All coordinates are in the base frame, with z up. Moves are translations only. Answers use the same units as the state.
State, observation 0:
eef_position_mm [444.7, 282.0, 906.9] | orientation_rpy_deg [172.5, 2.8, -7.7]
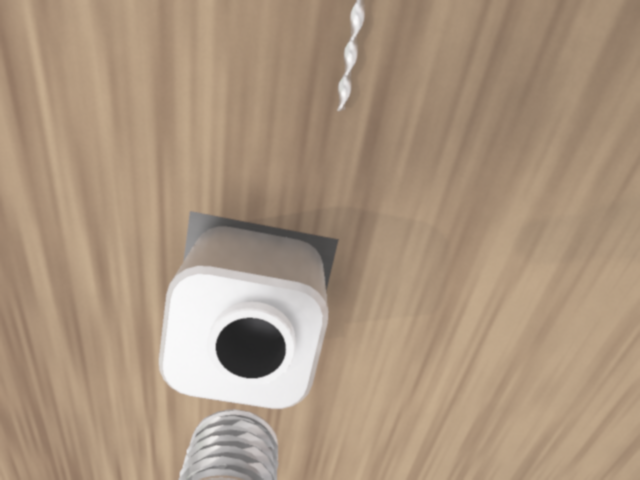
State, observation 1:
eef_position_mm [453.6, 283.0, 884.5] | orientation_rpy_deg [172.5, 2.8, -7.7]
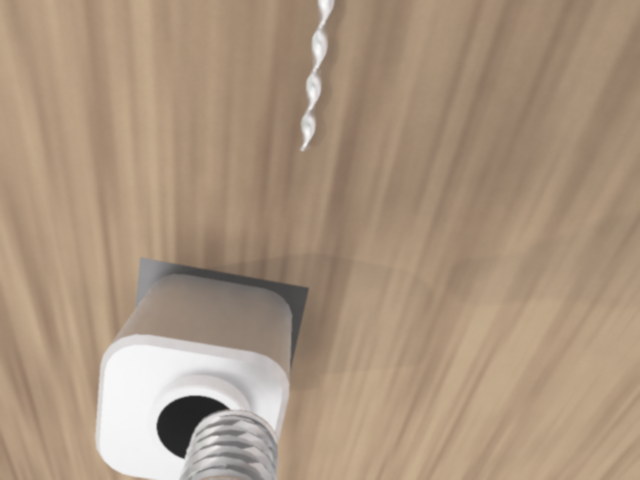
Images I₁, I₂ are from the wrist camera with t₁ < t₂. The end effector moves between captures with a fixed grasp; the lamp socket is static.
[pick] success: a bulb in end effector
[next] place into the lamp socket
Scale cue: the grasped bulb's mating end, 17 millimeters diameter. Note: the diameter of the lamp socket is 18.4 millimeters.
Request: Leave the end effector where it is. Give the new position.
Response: [453.6, 283.0, 884.5]

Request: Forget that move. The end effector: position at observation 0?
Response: [444.7, 282.0, 906.9]
